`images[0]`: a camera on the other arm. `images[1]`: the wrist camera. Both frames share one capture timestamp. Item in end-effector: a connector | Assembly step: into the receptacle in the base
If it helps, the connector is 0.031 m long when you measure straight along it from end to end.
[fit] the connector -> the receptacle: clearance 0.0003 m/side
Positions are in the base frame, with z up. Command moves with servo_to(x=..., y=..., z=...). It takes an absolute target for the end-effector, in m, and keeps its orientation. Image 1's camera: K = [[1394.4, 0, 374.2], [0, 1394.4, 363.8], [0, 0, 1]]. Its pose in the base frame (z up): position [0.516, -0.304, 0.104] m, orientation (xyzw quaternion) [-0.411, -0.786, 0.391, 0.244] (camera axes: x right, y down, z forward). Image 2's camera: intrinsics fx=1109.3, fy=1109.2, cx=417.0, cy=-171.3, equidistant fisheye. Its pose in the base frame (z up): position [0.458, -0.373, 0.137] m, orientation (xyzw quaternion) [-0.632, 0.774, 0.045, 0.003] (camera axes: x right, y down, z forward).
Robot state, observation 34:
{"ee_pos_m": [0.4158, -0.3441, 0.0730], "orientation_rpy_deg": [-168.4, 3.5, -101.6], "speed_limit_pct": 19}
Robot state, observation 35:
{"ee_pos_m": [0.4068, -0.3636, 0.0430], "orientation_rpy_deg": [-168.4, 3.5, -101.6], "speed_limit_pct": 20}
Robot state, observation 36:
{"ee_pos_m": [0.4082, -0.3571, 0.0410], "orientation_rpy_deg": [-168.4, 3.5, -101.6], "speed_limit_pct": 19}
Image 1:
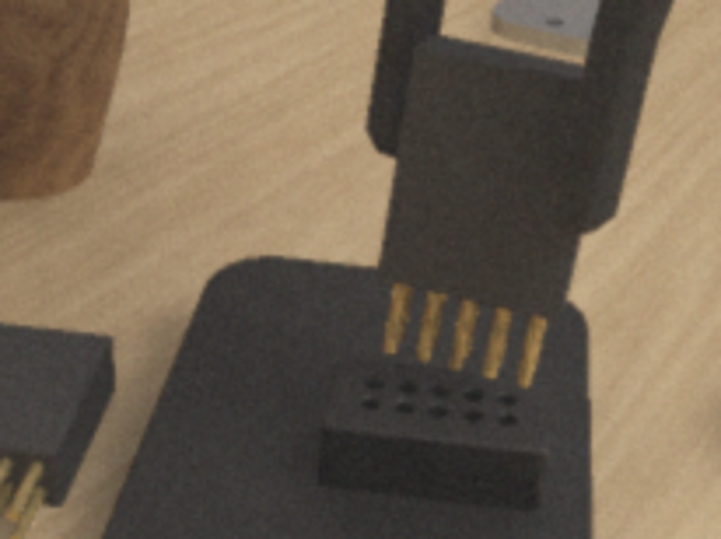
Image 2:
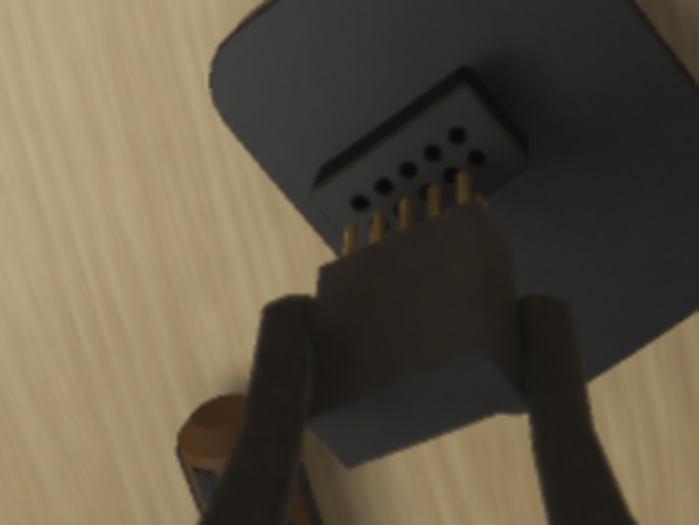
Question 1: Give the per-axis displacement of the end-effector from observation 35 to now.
[0.0014, 0.0065, -0.0020]
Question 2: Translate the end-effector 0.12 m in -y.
servo_to(x=0.4082, y=-0.4771, z=0.0410)
